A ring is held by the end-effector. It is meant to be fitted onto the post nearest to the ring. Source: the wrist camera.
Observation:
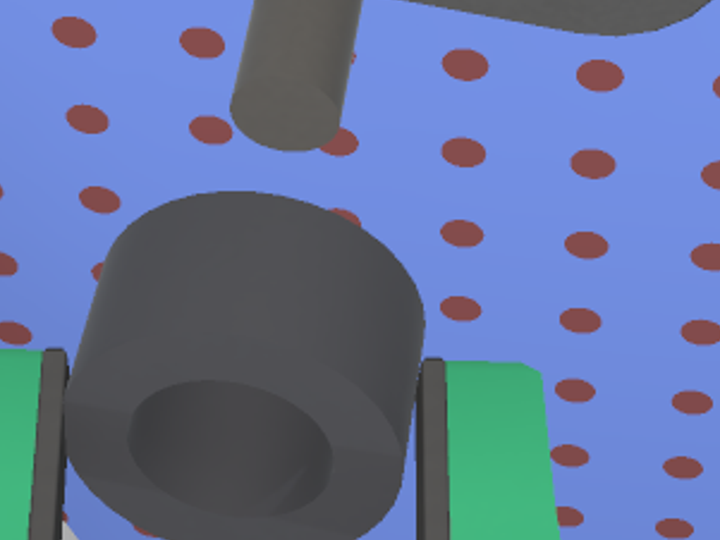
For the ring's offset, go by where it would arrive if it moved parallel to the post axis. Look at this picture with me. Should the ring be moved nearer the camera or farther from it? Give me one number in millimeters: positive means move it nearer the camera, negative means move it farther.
+2.3 mm
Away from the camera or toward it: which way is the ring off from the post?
away
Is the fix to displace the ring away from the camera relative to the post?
No
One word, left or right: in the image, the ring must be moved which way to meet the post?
left
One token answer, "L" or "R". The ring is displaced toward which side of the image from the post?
R
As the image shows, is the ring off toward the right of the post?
Yes
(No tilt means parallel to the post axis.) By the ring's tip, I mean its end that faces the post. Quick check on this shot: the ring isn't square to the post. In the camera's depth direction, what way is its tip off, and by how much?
Away from the camera, 6°
